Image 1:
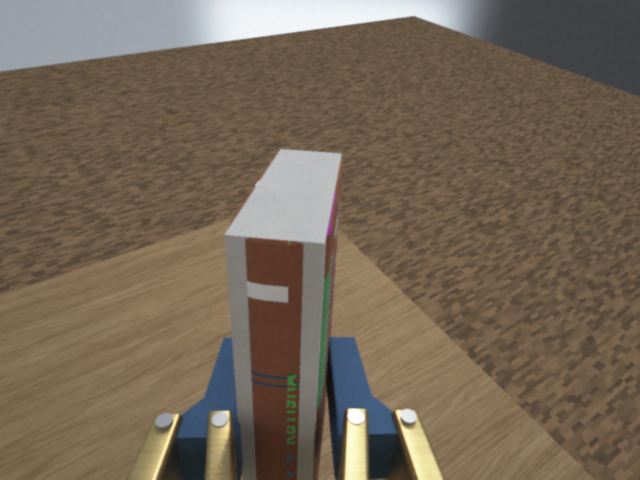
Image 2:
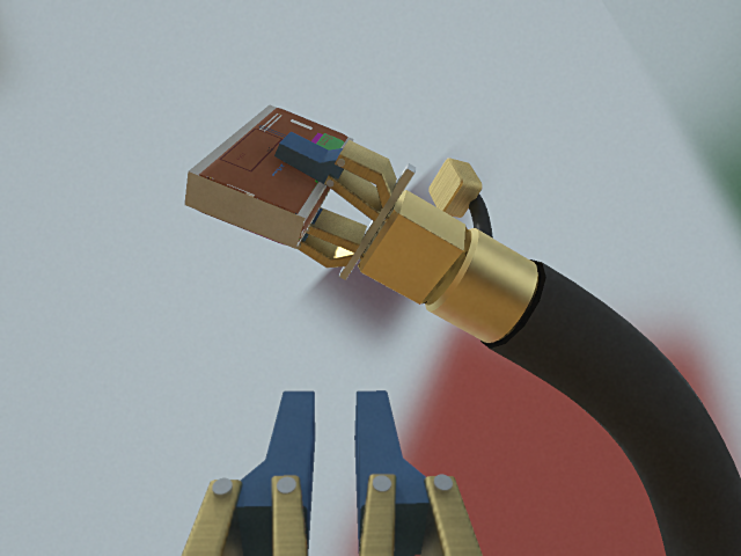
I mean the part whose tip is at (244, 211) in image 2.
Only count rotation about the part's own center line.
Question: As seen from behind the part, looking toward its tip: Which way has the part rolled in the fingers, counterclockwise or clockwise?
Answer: Clockwise
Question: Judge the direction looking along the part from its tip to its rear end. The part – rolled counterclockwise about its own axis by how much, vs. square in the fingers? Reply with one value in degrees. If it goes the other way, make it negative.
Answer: 9
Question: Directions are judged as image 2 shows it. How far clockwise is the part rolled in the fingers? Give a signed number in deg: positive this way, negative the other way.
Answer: -9
